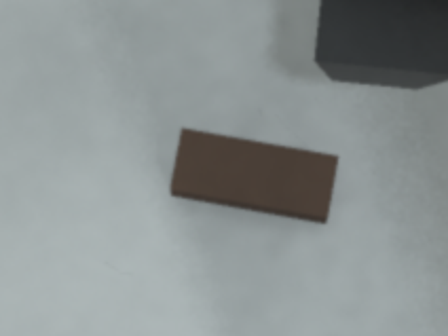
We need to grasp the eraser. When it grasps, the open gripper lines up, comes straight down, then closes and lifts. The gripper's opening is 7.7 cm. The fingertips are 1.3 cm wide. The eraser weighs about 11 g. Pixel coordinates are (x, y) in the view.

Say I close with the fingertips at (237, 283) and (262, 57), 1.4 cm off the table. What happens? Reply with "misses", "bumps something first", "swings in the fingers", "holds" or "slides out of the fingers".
misses
